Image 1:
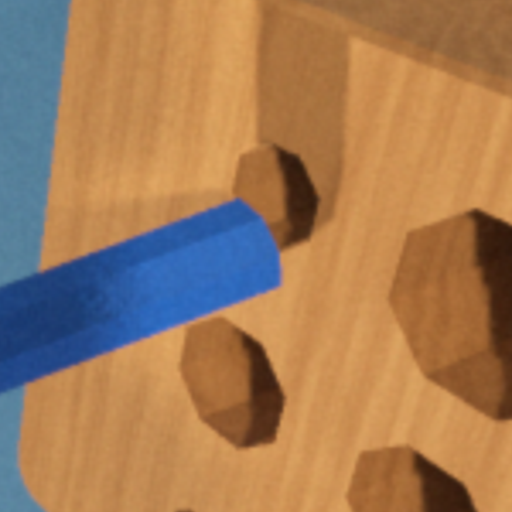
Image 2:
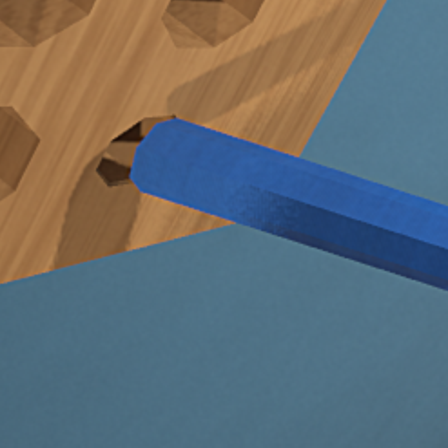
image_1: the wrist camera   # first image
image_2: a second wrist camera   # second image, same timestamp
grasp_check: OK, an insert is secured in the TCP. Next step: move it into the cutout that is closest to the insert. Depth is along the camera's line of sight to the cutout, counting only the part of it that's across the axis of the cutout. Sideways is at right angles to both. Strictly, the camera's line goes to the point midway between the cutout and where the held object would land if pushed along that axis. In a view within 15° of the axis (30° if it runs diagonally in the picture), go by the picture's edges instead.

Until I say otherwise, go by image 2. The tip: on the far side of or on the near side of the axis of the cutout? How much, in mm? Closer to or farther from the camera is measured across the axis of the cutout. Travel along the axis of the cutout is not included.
Near side, 4.1 mm
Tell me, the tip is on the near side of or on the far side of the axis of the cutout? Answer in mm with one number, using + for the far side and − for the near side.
-4.1
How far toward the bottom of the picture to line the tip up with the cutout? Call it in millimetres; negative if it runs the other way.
+0.9
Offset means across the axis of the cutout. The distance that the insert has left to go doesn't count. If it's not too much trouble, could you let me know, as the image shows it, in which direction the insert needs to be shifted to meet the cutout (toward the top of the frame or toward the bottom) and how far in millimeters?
Toward the bottom of the frame, 0.9 mm
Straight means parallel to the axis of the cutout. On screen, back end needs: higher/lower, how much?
Lower, 18.7°
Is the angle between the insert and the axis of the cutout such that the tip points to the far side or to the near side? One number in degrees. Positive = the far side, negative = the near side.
-1.5
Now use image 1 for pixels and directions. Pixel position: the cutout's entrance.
[270, 196]
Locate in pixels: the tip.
[251, 245]
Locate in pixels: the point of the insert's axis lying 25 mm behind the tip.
[27, 330]
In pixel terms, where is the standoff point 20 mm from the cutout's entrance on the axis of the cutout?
[121, 240]
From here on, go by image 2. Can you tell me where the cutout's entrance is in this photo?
[142, 150]
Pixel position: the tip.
[159, 154]
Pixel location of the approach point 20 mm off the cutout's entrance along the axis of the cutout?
[248, 235]
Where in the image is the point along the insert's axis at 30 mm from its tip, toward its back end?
[374, 224]
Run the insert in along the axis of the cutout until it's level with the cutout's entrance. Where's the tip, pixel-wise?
[133, 133]
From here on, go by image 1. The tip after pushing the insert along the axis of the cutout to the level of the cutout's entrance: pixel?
[286, 234]
